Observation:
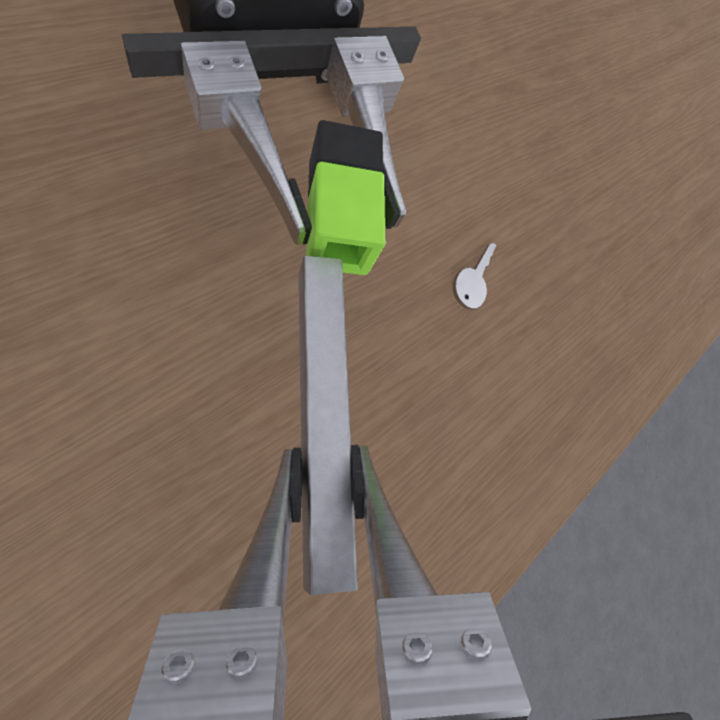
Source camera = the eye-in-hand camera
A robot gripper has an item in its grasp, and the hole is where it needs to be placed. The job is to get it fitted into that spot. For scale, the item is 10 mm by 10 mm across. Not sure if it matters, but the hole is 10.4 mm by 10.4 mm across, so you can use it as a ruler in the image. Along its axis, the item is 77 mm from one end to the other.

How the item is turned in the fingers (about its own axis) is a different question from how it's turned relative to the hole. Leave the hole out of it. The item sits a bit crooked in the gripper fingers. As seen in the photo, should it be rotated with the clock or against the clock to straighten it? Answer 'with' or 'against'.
against

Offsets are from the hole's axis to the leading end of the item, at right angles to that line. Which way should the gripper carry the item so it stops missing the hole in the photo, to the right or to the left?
It should carry it to the right.

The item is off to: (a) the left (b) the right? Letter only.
a

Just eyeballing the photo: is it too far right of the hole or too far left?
It's too far left.

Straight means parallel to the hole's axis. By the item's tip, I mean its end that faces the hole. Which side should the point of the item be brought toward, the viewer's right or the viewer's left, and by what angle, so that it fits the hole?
The viewer's right, 3°

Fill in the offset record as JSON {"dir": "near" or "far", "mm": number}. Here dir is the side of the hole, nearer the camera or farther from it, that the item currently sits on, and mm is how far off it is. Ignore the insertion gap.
{"dir": "far", "mm": 1.1}

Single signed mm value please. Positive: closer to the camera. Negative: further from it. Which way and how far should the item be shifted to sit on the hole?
1.1

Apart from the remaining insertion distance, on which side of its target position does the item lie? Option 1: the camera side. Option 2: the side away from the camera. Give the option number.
2
